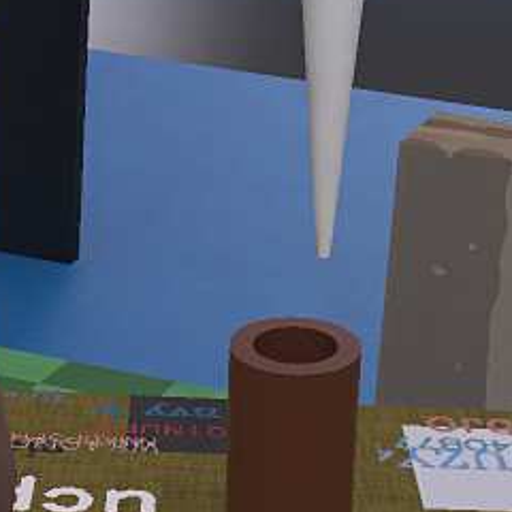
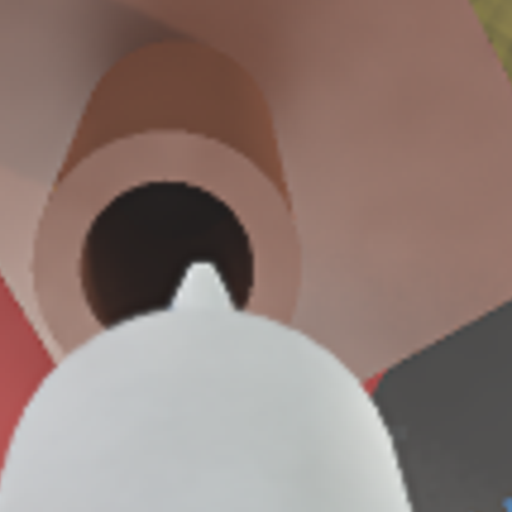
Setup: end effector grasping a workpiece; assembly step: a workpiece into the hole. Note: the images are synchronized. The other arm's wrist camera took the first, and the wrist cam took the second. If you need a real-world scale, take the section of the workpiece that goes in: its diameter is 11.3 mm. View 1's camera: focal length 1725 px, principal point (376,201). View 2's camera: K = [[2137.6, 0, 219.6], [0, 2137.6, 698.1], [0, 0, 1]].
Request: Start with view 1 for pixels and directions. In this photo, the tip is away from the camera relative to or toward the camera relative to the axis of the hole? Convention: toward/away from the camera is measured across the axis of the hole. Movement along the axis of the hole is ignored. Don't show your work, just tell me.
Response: toward

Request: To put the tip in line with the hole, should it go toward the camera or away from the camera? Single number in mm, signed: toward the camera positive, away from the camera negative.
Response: -0.8
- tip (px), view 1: (323,254)
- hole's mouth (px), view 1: (295,345)
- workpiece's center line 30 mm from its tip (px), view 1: (329,79)
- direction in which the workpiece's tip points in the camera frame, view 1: [-0.04, 0.93, 0.36]
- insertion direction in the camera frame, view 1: [-0.05, 0.93, 0.36]
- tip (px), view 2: (201,277)
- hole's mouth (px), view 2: (167,269)
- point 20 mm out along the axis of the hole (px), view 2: (162,322)
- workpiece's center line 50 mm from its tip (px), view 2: (201,477)
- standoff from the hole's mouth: 16.9 mm
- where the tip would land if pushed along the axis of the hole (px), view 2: (202,235)
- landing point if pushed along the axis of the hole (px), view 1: (318,348)
